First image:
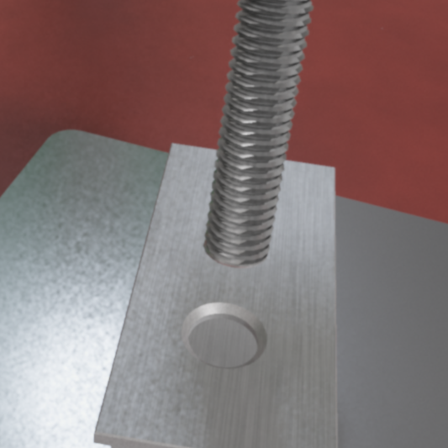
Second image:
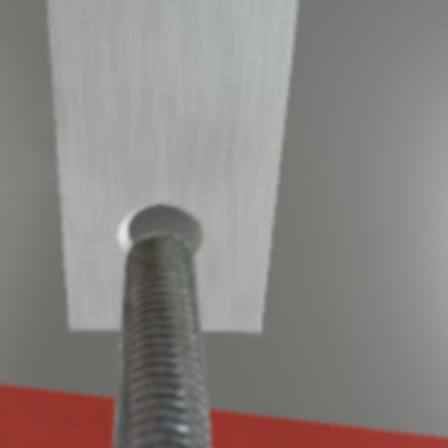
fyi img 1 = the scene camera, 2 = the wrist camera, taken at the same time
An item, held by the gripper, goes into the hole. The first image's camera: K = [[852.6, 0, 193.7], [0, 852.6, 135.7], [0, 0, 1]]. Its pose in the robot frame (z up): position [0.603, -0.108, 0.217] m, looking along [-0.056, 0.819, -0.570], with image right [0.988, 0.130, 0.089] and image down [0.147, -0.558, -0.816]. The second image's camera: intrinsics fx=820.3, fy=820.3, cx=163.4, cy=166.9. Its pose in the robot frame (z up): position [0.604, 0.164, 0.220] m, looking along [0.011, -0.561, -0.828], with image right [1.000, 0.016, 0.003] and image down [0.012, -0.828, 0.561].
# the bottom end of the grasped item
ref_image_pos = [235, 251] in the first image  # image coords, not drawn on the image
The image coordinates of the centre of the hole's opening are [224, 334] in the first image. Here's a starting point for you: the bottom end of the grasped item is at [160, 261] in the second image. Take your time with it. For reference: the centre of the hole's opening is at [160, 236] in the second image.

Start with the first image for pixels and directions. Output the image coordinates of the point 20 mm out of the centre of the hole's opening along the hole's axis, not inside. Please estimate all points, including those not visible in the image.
[233, 274]

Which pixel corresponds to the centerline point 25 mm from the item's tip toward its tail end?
[250, 158]

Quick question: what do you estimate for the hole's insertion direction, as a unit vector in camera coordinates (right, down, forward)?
[-0.09, 0.82, 0.57]

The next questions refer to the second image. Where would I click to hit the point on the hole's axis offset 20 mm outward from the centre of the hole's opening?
[160, 291]

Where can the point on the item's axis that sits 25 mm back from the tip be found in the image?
[160, 327]

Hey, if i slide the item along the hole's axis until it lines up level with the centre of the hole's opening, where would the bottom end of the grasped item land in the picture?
[160, 208]

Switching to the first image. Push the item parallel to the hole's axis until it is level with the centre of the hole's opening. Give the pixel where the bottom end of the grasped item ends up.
[226, 308]

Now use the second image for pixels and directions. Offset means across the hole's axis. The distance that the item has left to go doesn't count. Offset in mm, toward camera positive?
8.6 mm

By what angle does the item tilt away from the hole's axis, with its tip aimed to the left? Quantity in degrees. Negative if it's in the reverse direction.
0

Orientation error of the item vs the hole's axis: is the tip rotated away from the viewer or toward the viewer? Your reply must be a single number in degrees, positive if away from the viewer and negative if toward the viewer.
10
